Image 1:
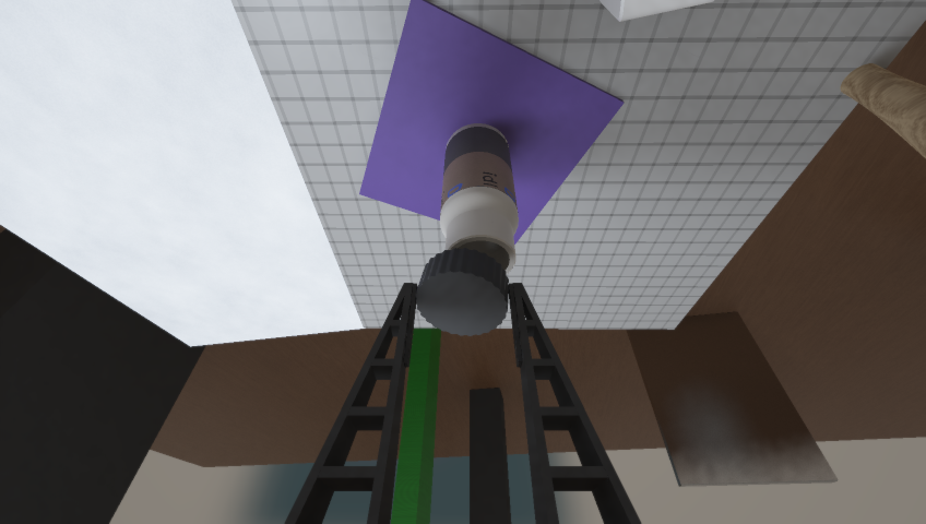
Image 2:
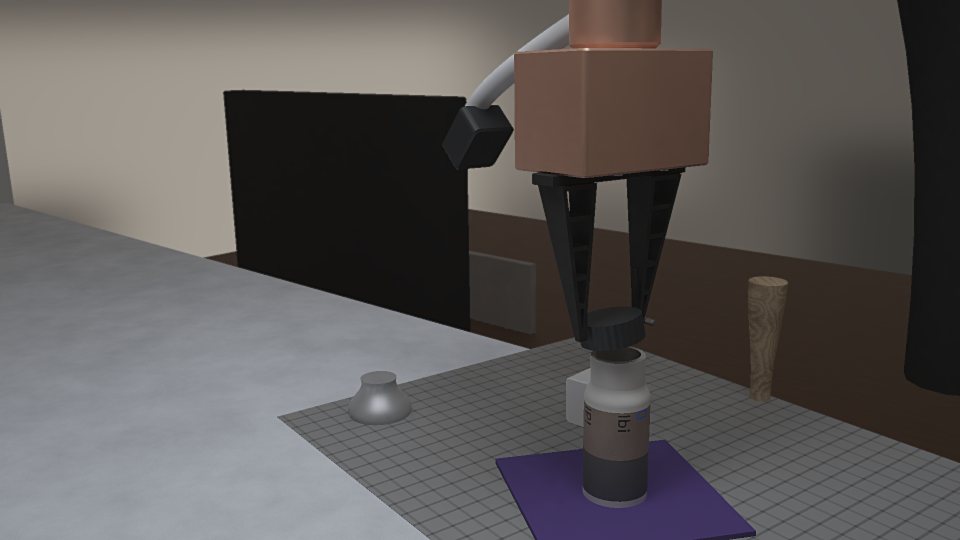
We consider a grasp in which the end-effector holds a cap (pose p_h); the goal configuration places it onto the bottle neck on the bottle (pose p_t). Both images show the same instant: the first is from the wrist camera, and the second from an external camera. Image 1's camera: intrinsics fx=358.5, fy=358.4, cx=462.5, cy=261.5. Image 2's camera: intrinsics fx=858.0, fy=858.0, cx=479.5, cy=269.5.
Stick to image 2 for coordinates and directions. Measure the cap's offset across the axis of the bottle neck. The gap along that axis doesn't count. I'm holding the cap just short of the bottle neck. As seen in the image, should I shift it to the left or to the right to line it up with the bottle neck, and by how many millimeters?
To the right, 3.3 mm
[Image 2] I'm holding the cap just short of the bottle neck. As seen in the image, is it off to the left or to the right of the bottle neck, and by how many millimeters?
To the left, 3.3 mm
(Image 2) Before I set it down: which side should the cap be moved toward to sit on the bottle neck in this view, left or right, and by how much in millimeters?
Right, 3.3 millimeters
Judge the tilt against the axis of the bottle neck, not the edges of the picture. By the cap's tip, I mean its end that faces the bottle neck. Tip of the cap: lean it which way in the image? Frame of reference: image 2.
Left
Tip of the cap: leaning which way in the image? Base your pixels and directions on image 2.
Right
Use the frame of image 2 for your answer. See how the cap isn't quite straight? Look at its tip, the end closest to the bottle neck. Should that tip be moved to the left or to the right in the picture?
Left
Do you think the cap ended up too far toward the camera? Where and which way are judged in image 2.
Yes
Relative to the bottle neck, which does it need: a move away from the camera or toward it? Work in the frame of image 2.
away
